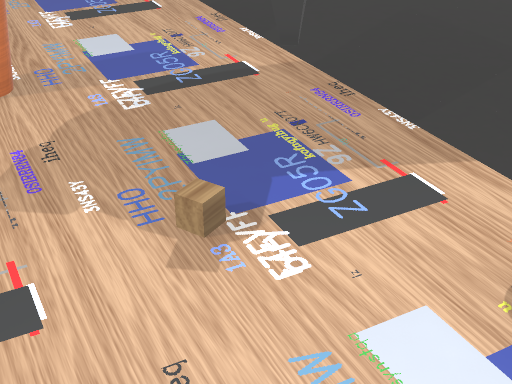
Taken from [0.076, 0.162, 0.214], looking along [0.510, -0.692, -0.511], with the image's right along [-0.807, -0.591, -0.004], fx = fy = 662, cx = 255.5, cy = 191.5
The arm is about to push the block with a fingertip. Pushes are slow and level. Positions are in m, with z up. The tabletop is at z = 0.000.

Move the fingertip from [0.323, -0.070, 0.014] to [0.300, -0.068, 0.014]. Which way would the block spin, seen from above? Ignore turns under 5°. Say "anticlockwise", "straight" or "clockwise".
anticlockwise
